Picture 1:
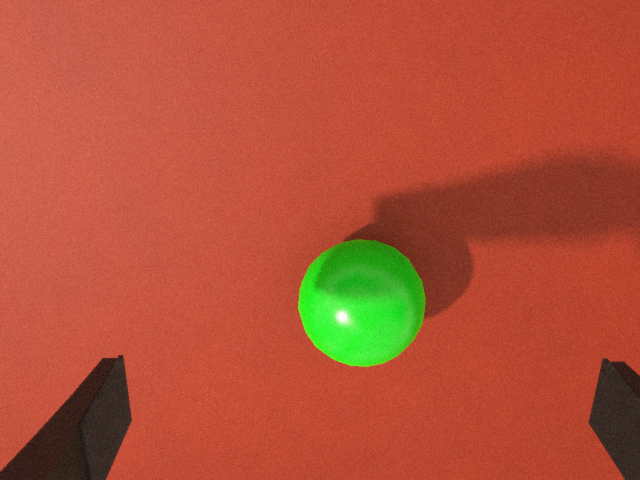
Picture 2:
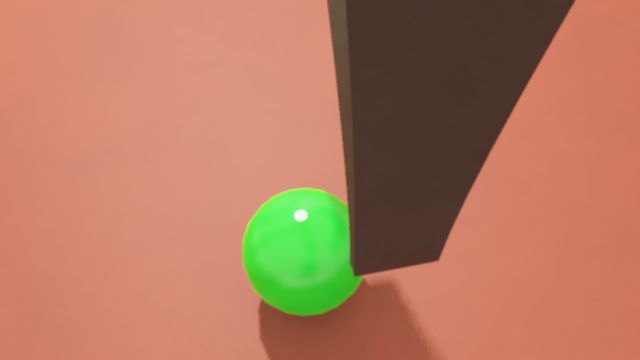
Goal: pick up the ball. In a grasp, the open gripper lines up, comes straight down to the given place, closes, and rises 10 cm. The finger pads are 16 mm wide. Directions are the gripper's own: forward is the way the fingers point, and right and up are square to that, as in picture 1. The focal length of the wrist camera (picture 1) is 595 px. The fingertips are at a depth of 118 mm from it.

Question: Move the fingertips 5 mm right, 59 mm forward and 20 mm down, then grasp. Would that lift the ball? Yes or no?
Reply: Yes

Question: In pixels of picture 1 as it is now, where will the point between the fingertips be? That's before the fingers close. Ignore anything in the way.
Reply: [362, 326]

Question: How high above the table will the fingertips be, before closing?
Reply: 21 mm

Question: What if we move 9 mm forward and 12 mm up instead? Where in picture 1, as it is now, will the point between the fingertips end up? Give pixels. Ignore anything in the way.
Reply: [361, 314]

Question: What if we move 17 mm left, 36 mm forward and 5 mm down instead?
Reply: [285, 322]

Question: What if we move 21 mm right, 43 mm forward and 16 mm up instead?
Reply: [433, 236]

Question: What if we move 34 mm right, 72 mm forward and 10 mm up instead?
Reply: [457, 222]

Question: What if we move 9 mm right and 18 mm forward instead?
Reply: [397, 341]

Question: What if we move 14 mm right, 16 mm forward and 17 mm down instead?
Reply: [415, 410]
